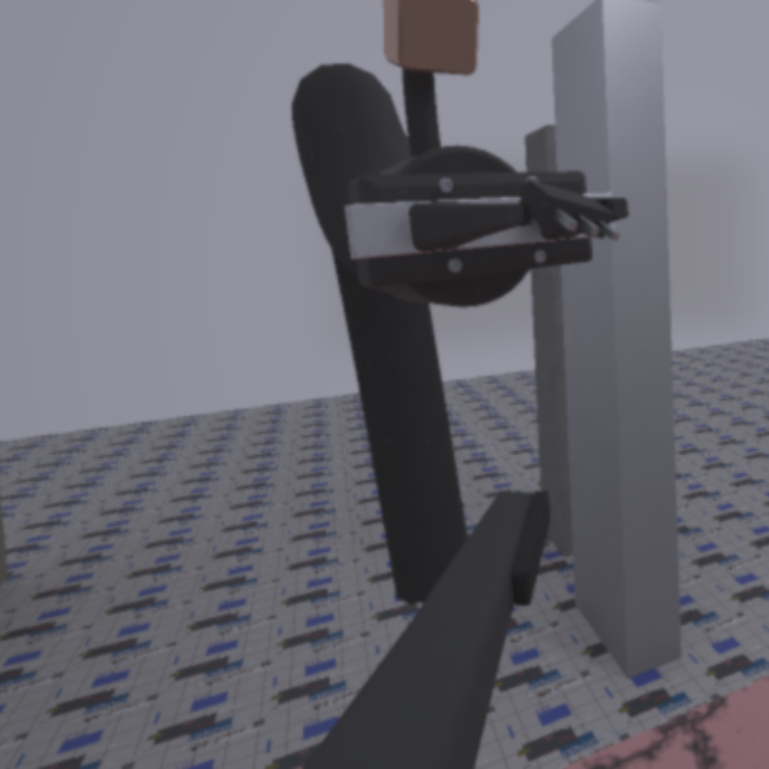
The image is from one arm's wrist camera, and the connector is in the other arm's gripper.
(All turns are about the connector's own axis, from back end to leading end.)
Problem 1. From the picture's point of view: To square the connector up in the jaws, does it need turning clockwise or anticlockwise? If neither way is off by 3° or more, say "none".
Anticlockwise
